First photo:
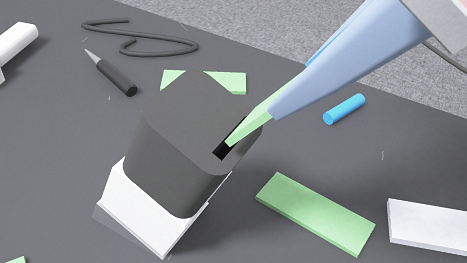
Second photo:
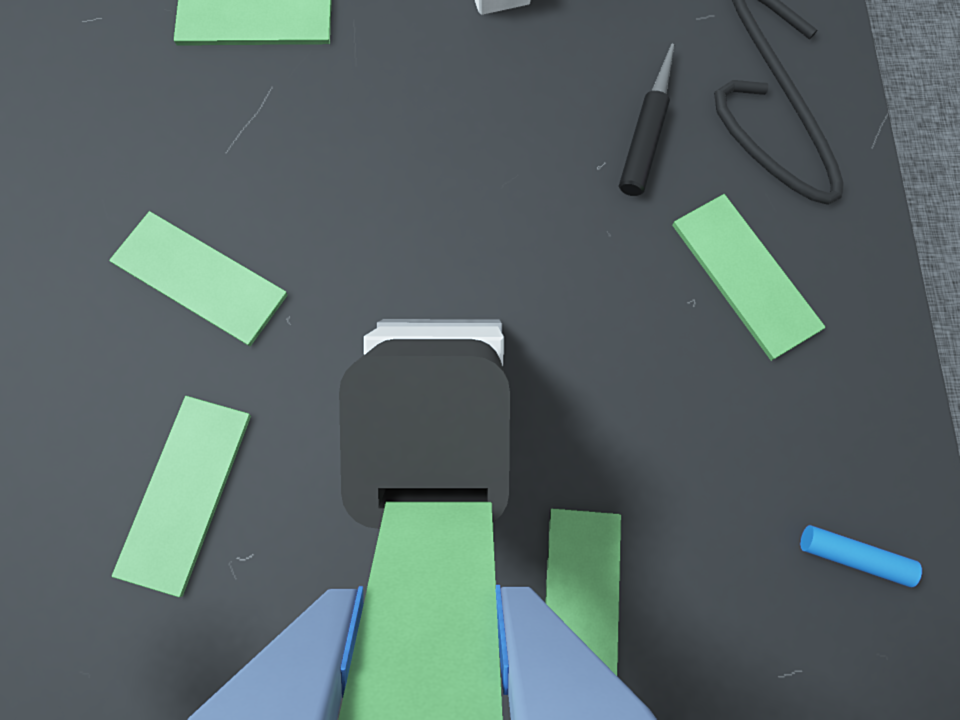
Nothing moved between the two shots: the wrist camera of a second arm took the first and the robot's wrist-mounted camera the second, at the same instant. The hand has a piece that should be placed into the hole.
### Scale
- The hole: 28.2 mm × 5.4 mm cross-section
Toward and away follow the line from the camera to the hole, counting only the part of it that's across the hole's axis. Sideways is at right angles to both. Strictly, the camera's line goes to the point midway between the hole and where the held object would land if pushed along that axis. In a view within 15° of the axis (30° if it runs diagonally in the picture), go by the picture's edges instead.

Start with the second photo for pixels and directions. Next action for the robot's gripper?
Tilt the piece's tail end 12° nearer to the camera, pivoting on its tip. Shift the piece 1.7 mm to the left. Then guide it straight in.
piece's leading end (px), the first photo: [243, 126]
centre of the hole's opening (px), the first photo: [234, 137]
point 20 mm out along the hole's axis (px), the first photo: [253, 110]
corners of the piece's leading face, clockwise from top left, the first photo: [255, 107], [260, 112], [229, 147], [224, 141]
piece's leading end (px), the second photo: [438, 507]
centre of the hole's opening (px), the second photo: [433, 498]
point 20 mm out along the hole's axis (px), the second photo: [428, 525]
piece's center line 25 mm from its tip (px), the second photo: [433, 568]
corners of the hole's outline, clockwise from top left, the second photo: [378, 487], [488, 487], [488, 508], [378, 508]
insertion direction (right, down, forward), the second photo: [-0.02, -0.12, 0.99]
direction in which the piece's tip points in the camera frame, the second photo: [-0.01, -0.32, 0.95]
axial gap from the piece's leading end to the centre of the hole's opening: 7.0 mm
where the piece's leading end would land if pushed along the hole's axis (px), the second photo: [439, 498]
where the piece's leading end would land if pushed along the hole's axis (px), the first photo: [236, 135]
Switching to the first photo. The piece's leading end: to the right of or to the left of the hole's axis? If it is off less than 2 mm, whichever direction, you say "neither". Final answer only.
neither
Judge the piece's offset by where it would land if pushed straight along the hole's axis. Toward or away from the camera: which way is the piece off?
Away from the camera
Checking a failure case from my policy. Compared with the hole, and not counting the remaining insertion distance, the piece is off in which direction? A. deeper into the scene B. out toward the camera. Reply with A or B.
A
